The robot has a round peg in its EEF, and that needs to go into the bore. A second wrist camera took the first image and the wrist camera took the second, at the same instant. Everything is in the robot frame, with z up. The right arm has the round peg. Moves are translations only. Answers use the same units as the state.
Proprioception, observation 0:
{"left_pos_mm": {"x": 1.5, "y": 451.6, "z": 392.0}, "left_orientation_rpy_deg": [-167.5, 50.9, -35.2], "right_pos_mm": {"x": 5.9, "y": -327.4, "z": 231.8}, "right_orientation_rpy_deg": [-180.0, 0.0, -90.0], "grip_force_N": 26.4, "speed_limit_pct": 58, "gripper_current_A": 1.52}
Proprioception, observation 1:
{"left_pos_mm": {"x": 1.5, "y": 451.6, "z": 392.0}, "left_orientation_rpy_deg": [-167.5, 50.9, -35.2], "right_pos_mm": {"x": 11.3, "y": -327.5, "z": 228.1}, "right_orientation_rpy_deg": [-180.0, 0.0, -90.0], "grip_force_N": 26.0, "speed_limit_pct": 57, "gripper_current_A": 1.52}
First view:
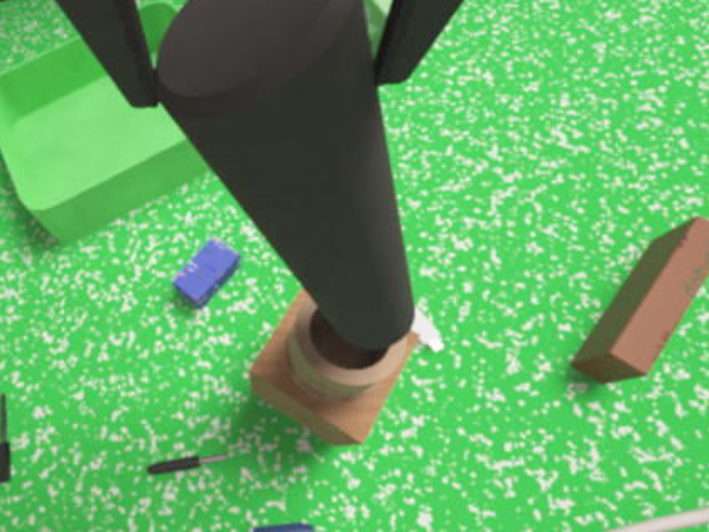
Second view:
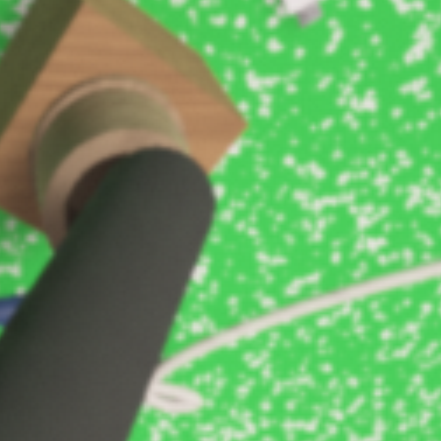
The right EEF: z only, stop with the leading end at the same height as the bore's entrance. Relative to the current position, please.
{"x": 0.0, "y": 0.0, "z": -6.7}
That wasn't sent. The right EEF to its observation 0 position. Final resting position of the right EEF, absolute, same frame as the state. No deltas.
{"x": 5.9, "y": -327.4, "z": 231.8}
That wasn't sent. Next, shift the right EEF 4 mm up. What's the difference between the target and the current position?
{"x": 0.0, "y": 0.0, "z": 4.0}
